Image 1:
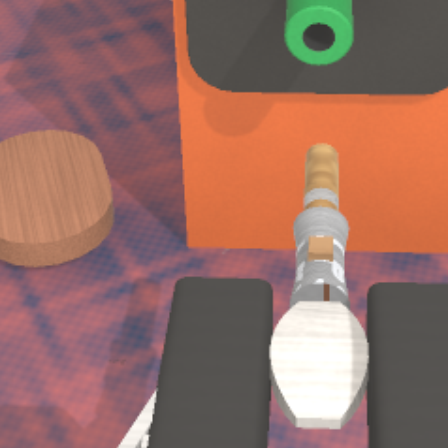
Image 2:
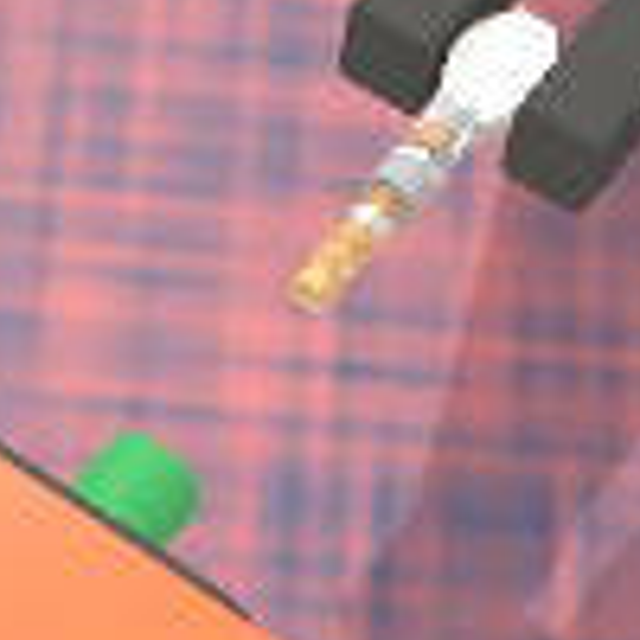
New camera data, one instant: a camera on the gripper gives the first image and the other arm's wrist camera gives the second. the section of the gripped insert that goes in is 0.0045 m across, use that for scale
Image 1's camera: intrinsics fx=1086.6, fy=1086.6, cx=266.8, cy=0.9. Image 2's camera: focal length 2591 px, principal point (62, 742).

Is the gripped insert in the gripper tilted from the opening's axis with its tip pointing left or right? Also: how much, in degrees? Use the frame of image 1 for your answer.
0°

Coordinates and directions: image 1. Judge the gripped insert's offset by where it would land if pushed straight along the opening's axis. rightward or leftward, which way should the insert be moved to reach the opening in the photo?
leftward

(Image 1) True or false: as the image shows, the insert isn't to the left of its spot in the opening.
True

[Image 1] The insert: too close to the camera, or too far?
Too far

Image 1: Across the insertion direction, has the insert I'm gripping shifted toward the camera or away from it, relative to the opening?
It has shifted away from the camera.
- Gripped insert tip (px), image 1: (321, 156)
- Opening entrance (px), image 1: (318, 37)
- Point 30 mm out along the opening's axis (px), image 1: (316, 150)
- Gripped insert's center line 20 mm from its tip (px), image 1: (320, 255)
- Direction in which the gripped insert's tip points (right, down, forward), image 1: [0.05, -0.47, 0.88]
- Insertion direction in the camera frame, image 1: [0.05, -0.47, 0.88]
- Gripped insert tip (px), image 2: (306, 296)
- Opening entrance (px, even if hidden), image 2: (158, 470)
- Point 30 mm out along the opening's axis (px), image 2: (329, 269)
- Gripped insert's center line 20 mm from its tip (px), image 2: (413, 171)
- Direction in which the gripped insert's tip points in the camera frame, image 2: [-0.60, 0.72, -0.35]
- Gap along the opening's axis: 28 mm
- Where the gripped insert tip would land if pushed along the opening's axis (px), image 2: (150, 481)
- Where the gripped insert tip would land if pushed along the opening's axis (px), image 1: (323, 52)
